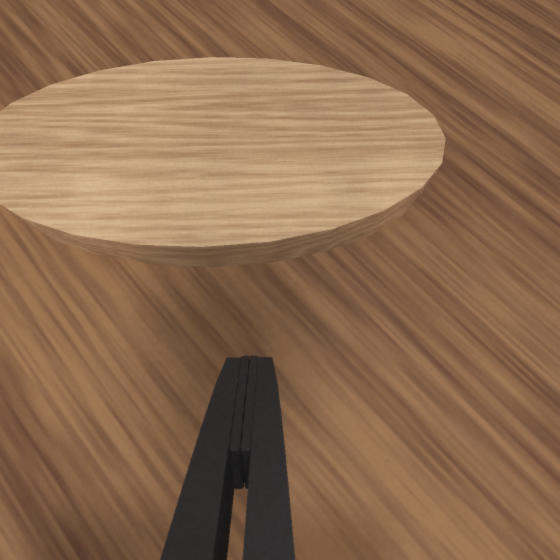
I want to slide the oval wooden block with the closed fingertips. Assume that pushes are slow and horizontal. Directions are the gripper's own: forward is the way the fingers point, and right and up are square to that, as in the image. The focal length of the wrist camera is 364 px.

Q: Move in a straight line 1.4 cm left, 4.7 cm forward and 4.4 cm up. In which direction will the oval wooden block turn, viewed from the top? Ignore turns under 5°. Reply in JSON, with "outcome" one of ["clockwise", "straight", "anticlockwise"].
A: {"outcome": "straight"}

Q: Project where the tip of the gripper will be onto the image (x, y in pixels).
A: (216, 192)

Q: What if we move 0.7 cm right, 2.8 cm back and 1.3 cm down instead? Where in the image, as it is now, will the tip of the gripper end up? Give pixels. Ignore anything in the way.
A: (273, 486)

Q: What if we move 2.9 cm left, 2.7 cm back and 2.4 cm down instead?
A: (146, 507)

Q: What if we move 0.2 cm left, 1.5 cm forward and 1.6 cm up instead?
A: (244, 304)
